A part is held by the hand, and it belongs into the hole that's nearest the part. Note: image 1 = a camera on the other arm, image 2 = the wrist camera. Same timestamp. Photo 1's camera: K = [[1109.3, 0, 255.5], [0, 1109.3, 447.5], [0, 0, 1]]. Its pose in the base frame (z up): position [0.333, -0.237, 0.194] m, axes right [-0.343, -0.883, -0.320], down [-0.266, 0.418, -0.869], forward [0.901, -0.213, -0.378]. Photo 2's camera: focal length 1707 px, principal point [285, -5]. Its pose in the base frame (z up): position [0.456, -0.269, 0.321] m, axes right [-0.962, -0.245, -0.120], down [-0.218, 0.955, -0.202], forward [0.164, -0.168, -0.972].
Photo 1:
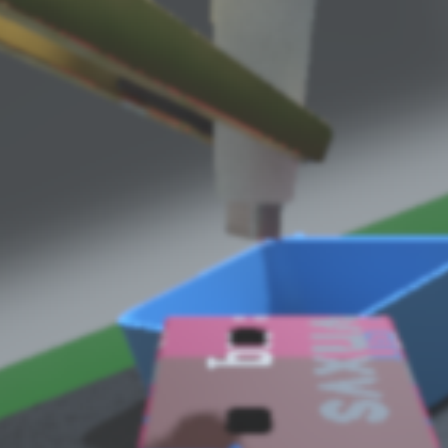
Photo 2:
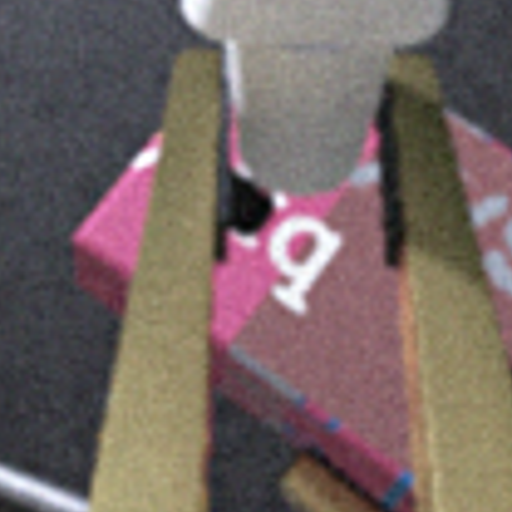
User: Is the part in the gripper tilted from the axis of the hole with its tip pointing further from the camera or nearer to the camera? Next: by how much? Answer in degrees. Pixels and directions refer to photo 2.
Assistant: 4° nearer
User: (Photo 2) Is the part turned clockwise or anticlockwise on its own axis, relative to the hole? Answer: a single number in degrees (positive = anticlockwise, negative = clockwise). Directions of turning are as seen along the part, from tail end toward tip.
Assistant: 35
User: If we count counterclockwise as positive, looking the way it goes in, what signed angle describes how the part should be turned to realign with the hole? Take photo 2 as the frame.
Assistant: -35°
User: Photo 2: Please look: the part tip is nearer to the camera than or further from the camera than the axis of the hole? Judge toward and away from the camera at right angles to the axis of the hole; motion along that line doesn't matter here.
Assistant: nearer
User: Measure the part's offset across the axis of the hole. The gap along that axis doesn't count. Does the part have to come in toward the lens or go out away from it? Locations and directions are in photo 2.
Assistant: out
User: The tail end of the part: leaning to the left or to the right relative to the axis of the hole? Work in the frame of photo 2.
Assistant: left
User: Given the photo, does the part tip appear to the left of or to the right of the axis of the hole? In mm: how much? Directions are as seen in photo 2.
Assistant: 5.7 mm right
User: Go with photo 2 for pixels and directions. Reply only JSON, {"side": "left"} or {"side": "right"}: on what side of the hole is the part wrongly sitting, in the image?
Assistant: {"side": "right"}
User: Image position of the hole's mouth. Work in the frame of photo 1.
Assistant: [247, 336]
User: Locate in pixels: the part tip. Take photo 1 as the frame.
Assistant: [252, 236]
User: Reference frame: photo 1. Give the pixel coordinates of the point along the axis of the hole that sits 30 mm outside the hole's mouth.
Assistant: [249, 128]
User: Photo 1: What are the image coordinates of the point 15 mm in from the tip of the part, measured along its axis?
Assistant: [257, 122]
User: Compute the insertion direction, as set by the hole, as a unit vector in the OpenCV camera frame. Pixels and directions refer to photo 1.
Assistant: [-0.01, 0.91, 0.42]
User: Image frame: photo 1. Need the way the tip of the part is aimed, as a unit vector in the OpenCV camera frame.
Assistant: [-0.05, 0.94, 0.32]
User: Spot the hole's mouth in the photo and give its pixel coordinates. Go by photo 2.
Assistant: [232, 198]
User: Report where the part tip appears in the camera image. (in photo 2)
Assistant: [297, 171]
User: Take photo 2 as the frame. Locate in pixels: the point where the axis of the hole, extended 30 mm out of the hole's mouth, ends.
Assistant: [254, 82]
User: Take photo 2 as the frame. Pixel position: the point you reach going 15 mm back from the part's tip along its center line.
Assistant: [304, 95]
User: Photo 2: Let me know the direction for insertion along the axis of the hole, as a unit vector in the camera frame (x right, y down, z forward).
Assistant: [-0.09, 0.45, 0.89]
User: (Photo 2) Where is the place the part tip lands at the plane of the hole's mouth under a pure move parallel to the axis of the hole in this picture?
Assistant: [281, 228]
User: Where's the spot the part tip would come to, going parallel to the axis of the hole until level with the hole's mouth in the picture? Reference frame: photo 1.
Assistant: [251, 350]
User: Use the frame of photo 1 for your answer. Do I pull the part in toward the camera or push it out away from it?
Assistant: Push it out away from the camera, 6.0 mm.
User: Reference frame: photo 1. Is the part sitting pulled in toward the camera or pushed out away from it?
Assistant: Pulled in toward the camera, 6.0 mm.
